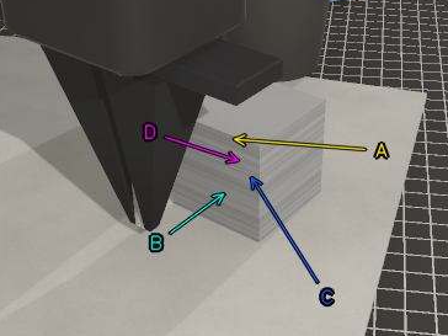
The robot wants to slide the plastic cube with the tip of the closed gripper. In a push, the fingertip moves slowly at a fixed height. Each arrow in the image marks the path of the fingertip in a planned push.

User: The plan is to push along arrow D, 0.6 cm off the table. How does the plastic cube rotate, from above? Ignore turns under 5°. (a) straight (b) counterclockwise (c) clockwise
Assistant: c
